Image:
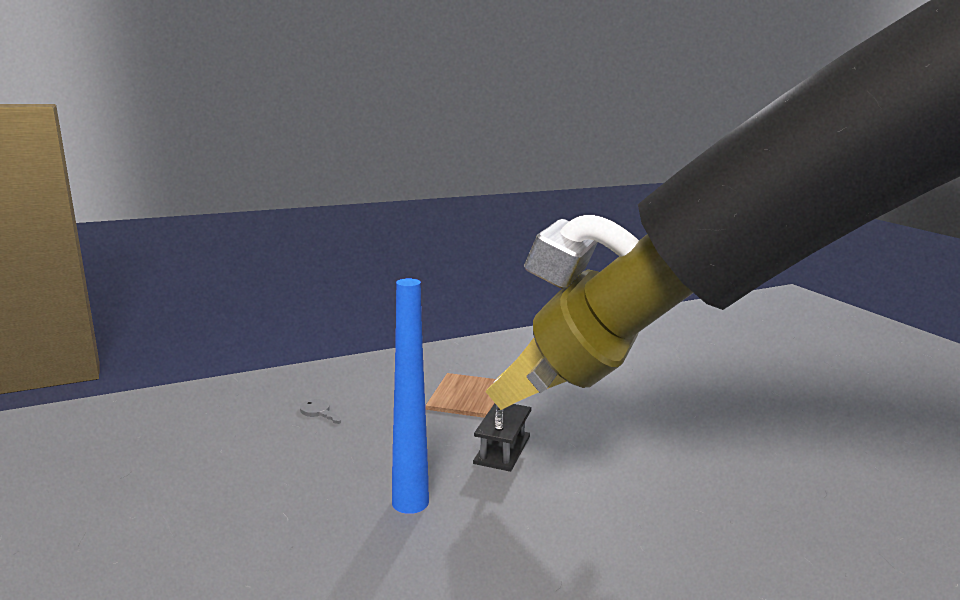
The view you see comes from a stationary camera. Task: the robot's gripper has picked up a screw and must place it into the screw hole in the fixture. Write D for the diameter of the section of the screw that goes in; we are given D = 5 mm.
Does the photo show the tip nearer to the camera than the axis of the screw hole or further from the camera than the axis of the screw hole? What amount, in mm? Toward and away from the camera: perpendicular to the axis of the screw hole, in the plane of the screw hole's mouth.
Further, 0.8 mm

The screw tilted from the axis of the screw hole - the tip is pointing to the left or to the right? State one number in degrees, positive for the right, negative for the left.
0

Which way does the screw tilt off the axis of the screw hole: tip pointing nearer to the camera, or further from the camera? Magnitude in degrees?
0 degrees

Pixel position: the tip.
[498, 427]

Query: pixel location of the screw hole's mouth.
[499, 428]

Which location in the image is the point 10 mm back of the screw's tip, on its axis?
[499, 414]

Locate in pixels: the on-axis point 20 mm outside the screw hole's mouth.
[500, 401]

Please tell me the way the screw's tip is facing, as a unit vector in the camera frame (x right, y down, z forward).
[-0.03, 0.94, 0.33]

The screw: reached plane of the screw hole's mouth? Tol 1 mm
Yes

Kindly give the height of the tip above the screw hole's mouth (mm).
0.2 mm

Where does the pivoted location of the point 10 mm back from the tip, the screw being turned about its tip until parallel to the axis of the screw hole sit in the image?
[499, 414]

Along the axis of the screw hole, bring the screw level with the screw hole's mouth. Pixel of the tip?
[498, 427]

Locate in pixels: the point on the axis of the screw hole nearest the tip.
[499, 428]

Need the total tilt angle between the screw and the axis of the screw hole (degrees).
0 degrees
